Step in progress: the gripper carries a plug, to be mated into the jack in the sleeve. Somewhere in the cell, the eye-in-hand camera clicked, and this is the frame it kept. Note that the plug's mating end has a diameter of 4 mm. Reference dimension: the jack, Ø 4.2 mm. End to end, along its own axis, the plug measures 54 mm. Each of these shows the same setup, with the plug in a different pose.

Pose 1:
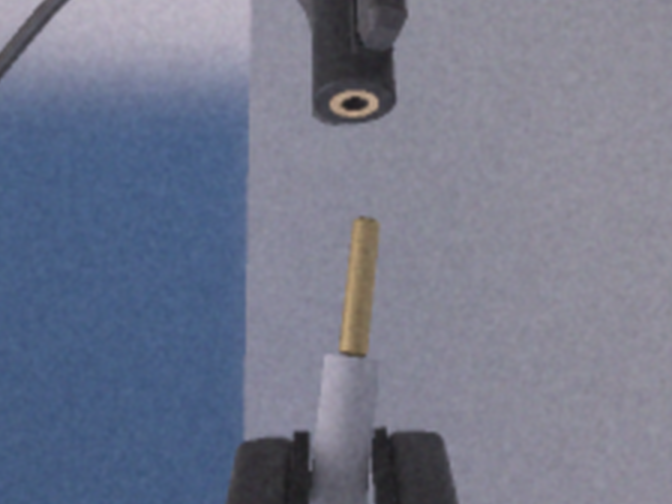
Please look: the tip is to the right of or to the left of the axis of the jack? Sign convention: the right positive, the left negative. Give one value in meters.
0.0010

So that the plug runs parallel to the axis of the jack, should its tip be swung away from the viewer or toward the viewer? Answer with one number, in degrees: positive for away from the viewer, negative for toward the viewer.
13.9
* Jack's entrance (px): (354, 103)

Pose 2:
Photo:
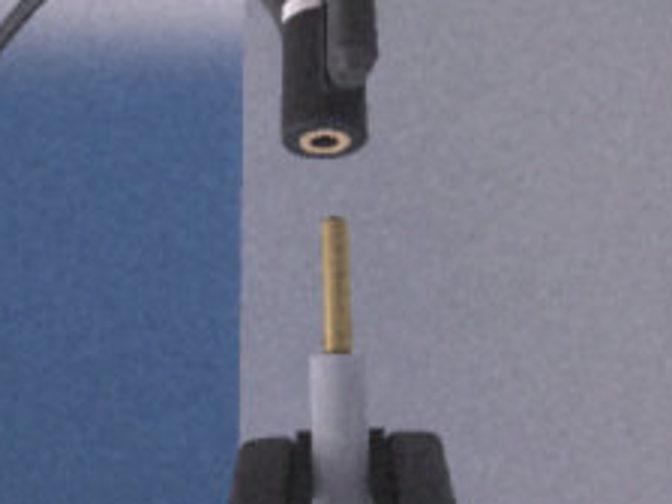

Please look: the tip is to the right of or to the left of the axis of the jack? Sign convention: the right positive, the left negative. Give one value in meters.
0.0012

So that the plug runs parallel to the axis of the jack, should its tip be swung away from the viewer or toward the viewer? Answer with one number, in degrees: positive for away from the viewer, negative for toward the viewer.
8.5
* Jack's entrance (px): (324, 141)

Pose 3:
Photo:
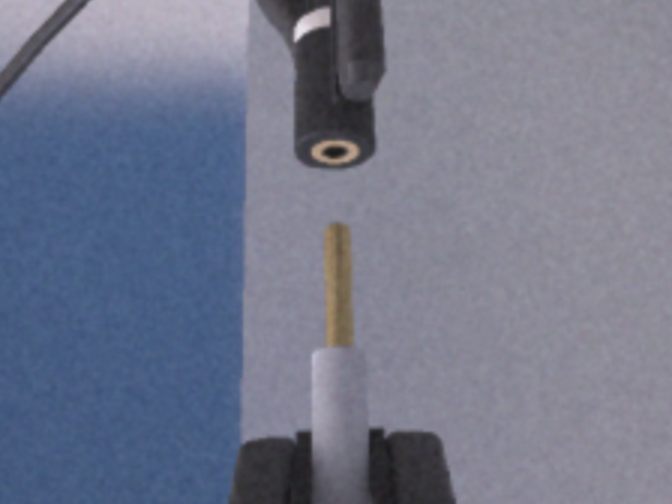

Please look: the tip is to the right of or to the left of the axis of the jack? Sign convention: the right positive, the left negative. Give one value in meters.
0.0001

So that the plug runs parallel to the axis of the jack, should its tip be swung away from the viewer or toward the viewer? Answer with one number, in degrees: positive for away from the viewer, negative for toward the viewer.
0.0
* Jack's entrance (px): (335, 151)

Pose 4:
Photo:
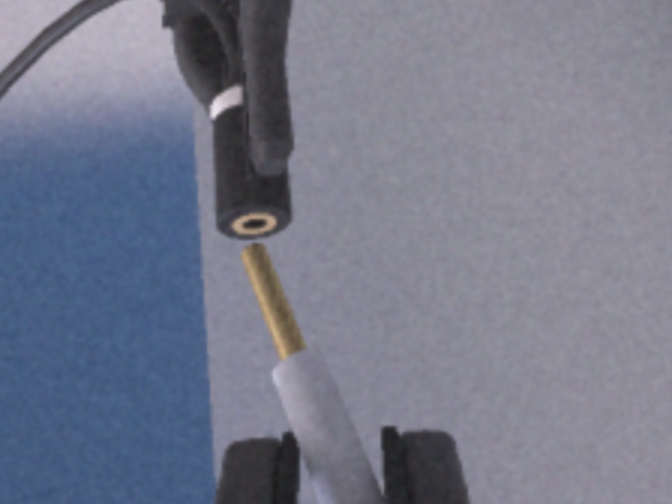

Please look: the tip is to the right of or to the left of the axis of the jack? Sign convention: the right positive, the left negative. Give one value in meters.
-0.0007

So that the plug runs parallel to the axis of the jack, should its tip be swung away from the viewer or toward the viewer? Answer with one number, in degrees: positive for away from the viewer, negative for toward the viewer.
-3.7
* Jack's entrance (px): (254, 224)

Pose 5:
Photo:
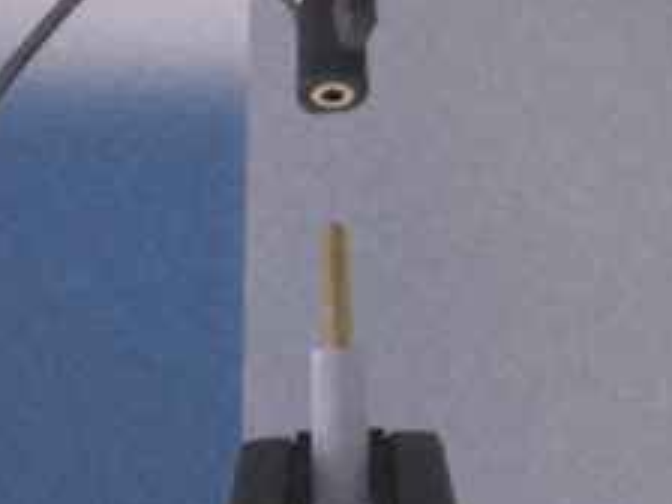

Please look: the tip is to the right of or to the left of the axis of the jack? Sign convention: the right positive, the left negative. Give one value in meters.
0.0000

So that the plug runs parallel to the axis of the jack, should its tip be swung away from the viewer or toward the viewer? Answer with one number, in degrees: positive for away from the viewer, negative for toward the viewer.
0.0
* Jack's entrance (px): (332, 95)

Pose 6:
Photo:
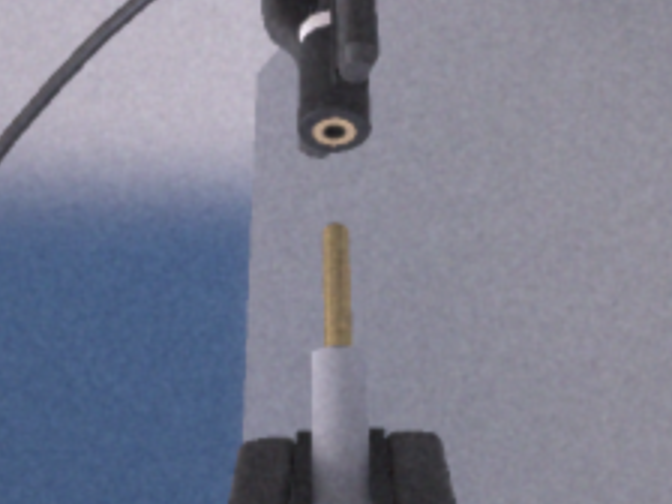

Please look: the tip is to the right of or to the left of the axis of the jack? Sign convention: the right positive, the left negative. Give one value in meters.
0.0001

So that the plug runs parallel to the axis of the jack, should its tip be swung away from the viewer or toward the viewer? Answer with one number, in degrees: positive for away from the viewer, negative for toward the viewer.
7.5
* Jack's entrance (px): (334, 131)

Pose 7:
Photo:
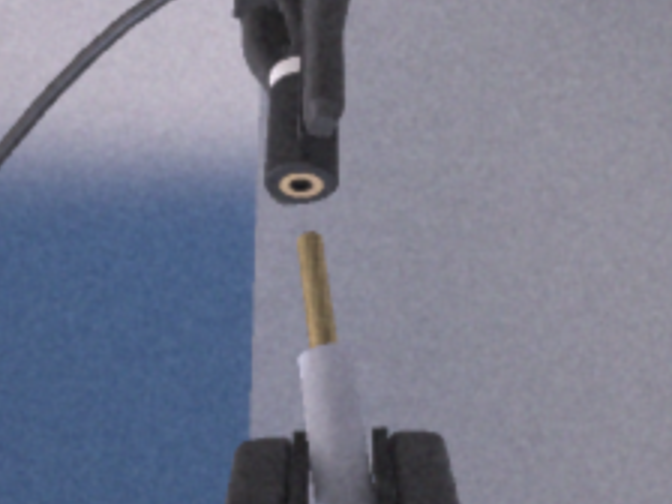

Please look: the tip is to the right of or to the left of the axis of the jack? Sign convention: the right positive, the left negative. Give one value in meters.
0.0014

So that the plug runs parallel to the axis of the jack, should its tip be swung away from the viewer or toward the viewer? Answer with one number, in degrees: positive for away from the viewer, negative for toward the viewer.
-0.5
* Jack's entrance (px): (301, 185)
